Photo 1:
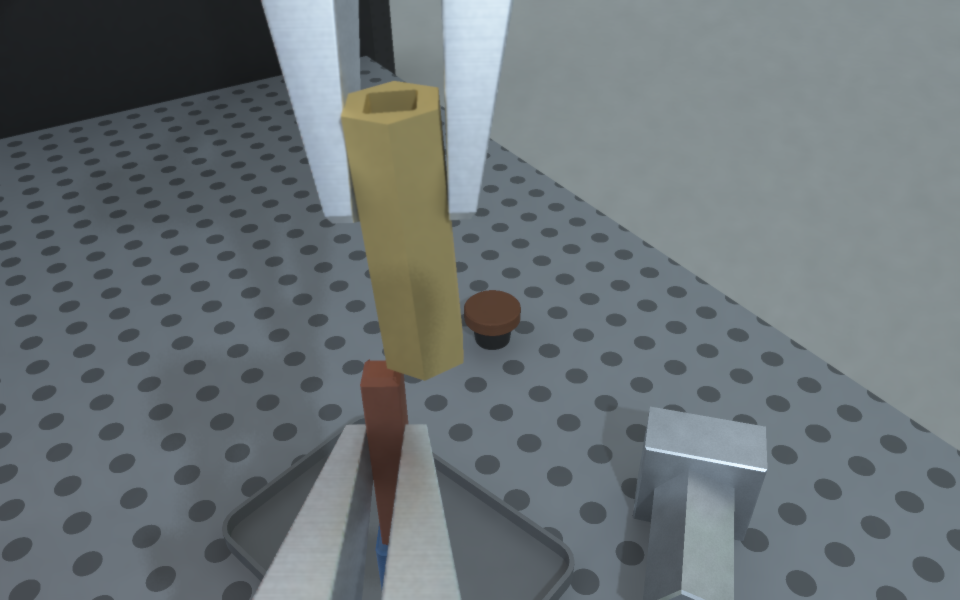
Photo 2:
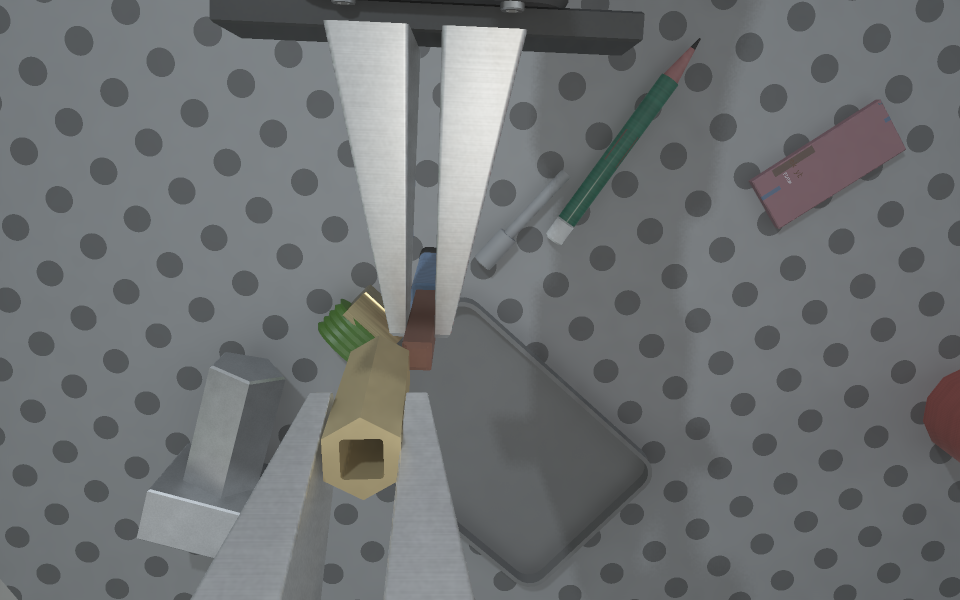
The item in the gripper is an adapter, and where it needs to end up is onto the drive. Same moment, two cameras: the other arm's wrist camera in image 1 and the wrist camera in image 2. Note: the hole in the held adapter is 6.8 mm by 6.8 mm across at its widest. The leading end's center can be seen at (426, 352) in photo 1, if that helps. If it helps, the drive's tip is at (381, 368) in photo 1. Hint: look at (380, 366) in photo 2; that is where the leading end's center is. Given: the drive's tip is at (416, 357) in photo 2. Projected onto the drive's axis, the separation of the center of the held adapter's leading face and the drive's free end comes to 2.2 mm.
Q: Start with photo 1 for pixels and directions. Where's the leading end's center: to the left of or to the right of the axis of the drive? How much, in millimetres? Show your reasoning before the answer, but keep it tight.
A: Leading end at (426, 352), drive at (381, 368)
Gap along the axis ≈ 2.2 mm
Pushed straight on, it lands at (426, 362)
Its miss has a component of 45.9 px to the right
Scale that way ≈ 6.19 px/mm
Offset = 45.9 / 6.19 = 7.4 mm
So: right, 7.4 mm
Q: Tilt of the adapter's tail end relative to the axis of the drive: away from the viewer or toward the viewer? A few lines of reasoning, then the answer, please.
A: If it were straight, the adapter would be seen about 51° from end-on
It's seen about 49° from end-on
Its tail end leans 51 - 49 = 2° toward the viewer, so its leading end points away from the viewer
So: toward
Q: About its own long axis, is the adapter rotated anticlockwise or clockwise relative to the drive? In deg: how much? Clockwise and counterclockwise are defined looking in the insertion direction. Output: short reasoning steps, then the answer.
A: Across its leading end, its midline runs from (388, 354) to (463, 349)
Matched to the drive, that would run from (388, 353) to (463, 350)
So it's rolled about 2° anticlockwise
So: anticlockwise, 2 degrees
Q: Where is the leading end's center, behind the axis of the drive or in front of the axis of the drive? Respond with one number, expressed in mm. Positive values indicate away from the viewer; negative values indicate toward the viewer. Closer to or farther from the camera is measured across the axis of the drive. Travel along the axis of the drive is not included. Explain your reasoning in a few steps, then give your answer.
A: Photo 1: leading end at (426, 352), drive at (381, 368)
Photo 2: leading end at (380, 366), drive at (416, 357)
Let g be the gap along the axis, d the offset away from photo 1's camera, and s the offset to the right in photo 1
s ≈ 7.4 mm
In photo 1 it looks 1.7 mm out along the axis: 0.77 g + 0.64 d - 0.03 s = 1.7
In photo 2 it looks 3.2 mm out along the axis: 0.37 g + 0.89 d + 0.28 s = 3.2
Solving: g = 2.2 mm, d = 0.4 mm
So: 0.4
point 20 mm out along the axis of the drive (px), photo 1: (369, 264)
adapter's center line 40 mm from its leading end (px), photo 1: (393, 120)
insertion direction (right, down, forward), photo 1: [0.01, 0.82, 0.57]
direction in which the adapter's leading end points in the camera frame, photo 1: [0.06, 0.79, 0.61]
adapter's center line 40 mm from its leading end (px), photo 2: (363, 452)
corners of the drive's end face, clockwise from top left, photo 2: (404, 345), (429, 346), (428, 369), (403, 369)
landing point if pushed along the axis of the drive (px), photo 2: (381, 362)
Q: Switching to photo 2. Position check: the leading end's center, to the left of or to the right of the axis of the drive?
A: left
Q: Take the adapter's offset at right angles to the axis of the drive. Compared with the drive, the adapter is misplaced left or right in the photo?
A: Left
